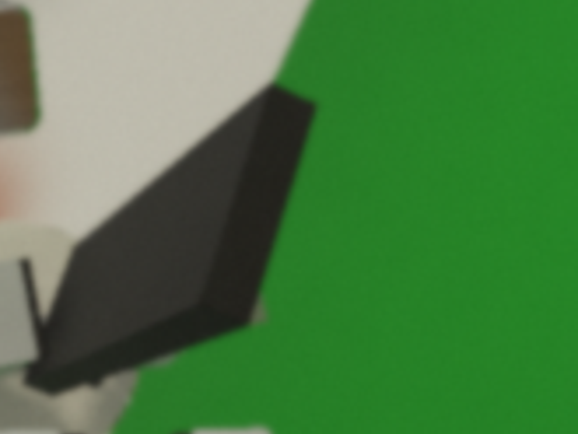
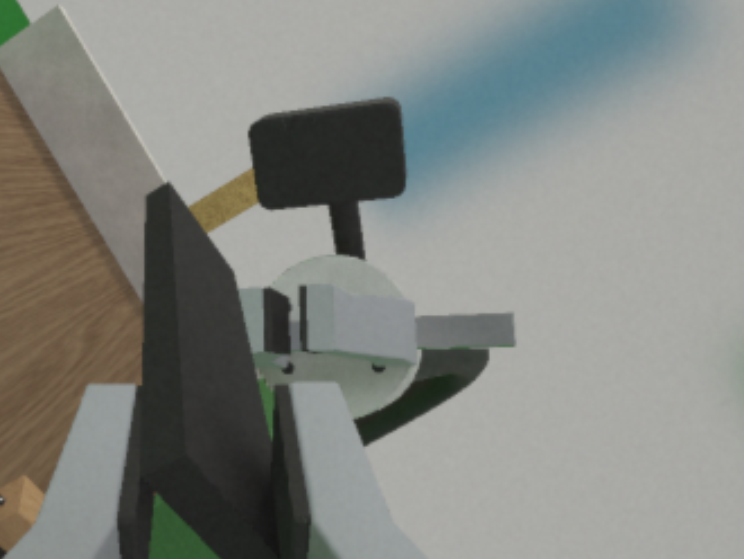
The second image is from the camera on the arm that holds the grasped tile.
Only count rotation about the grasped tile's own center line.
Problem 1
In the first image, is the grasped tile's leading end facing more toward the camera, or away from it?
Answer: toward

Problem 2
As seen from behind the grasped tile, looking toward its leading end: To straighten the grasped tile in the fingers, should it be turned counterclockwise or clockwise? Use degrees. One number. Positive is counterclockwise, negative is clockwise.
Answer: -32

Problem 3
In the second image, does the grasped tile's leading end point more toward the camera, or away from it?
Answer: away

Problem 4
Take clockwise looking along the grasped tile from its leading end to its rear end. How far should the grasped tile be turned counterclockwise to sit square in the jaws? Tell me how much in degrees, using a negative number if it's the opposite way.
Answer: 32

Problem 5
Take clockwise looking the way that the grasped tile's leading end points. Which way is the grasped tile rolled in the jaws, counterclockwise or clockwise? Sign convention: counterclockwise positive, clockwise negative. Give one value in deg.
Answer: 32
